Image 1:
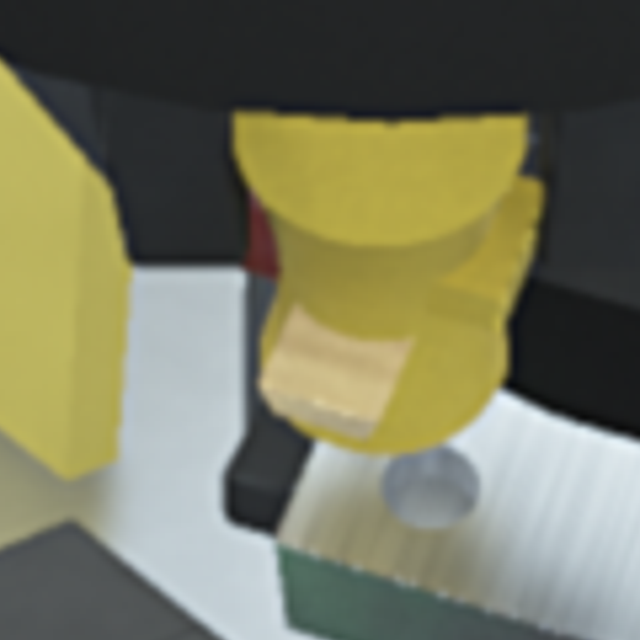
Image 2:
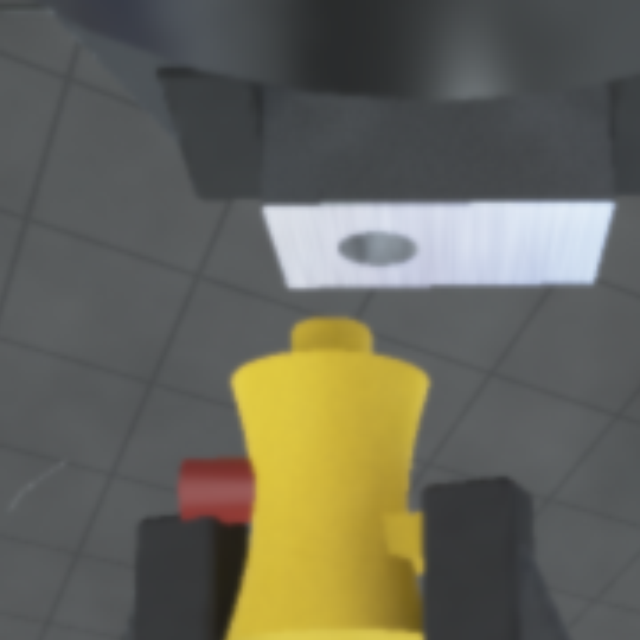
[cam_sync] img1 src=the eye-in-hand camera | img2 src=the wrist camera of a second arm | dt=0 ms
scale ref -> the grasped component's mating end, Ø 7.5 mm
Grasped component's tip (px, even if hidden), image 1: (384, 390)
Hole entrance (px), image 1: (430, 484)
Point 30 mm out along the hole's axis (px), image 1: (436, 256)
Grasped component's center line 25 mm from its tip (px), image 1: (381, 177)
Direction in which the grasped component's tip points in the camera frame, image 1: [-0.04, 0.43, 0.90]
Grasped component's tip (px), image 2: (331, 331)
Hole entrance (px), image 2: (378, 249)
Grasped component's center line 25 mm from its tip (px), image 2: (331, 590)
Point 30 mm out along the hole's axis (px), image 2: (381, 545)
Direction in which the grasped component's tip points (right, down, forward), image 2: [-0.04, -0.96, 0.27]
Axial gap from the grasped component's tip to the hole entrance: 9.3 mm
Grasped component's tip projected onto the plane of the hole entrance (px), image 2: (331, 242)
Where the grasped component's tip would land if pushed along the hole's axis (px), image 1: (385, 452)
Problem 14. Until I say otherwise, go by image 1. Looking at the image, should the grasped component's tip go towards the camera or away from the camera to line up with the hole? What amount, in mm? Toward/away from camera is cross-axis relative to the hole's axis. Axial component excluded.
Towards, 3.0 mm
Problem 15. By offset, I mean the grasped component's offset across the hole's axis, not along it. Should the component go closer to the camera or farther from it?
Closer
